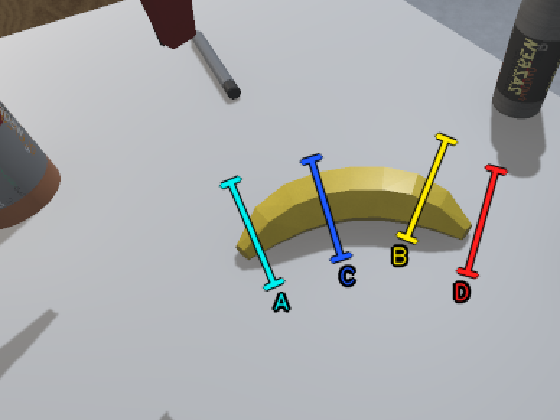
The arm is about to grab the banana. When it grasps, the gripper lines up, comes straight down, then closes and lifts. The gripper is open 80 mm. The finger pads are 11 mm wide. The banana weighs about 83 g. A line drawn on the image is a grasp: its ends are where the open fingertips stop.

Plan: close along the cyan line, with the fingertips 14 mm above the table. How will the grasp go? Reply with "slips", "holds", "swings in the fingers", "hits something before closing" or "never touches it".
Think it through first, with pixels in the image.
Open fingertips: (230, 182) and (273, 284)
Way in: clear.
The fingers overlap it by 9 mm from their tips.
They meet a corner or a slope.
That's too steep for friction to hold.
Answer: slips
